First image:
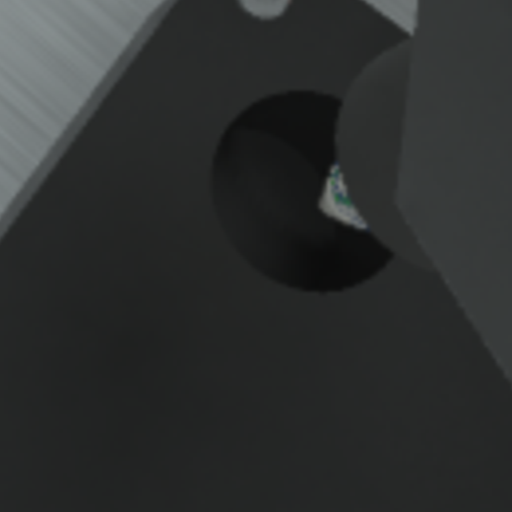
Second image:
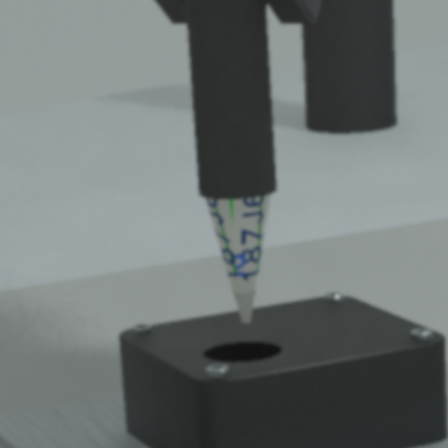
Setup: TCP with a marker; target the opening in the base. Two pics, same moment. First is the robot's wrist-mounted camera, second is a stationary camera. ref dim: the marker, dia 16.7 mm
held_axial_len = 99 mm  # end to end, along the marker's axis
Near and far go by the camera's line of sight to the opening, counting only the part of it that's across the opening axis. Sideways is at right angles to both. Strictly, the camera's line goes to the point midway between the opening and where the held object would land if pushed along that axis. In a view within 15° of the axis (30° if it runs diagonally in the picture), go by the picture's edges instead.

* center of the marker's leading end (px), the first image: x=330, y=204
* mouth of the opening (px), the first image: x=310, y=189
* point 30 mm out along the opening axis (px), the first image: x=431, y=137
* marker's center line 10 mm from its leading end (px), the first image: x=369, y=189
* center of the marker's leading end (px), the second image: x=246, y=322
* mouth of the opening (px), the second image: x=242, y=351
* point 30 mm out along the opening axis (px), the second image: x=234, y=214
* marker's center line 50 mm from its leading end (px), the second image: x=231, y=89
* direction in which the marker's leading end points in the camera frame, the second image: [0.05, 0.96, 0.29]
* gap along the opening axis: 6.1 mm
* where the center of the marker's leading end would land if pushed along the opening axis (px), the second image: x=247, y=349
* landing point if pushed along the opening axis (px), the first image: x=309, y=212
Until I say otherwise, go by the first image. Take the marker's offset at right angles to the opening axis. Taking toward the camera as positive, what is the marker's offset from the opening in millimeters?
1.0 mm
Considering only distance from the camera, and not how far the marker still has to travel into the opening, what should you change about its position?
Move it farther from the camera
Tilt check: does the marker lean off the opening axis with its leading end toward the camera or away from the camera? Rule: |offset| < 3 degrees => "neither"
neither
